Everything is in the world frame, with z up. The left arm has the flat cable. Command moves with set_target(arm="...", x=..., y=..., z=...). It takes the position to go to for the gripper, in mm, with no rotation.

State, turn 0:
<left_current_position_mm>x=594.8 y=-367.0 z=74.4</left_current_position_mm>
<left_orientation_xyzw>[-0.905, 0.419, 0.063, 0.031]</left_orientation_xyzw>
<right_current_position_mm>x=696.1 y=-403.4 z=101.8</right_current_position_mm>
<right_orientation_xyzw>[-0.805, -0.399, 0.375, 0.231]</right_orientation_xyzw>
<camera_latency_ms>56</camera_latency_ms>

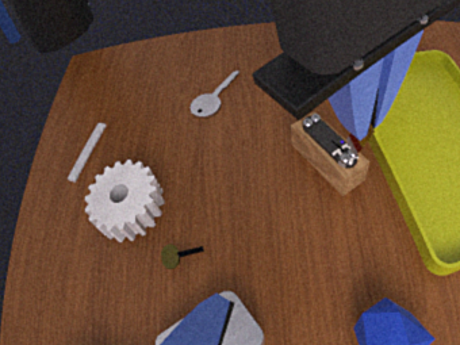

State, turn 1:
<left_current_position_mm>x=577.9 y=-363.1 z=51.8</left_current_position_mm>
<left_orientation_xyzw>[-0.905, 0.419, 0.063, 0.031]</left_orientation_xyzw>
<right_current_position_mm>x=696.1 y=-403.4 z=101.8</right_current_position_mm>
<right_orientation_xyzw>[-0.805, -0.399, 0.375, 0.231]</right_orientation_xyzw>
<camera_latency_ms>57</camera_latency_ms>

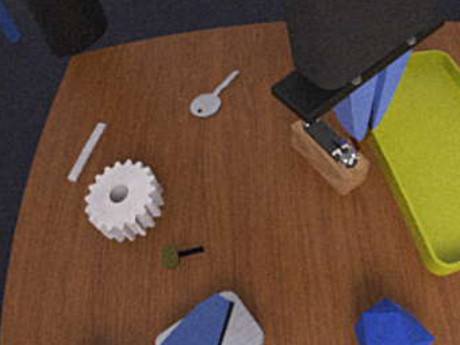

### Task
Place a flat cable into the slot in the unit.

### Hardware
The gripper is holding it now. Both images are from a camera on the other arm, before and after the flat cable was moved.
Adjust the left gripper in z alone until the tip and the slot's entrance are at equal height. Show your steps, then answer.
Now at x=577.9 y=-363.1 z=51.8
Move by x=0.0 y=0.0 z=-7.2
x: 577.9 + 0.0 = 577.9
y: -363.1 + 0.0 = -363.1
z: 51.8 - 7.2 = 44.6
Answer: set_target(arm="left", x=577.9, y=-363.1, z=44.6)

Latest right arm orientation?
[-0.805, -0.399, 0.375, 0.231]

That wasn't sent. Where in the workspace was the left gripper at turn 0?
x=594.8 y=-367.0 z=74.4

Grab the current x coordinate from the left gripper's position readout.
577.9
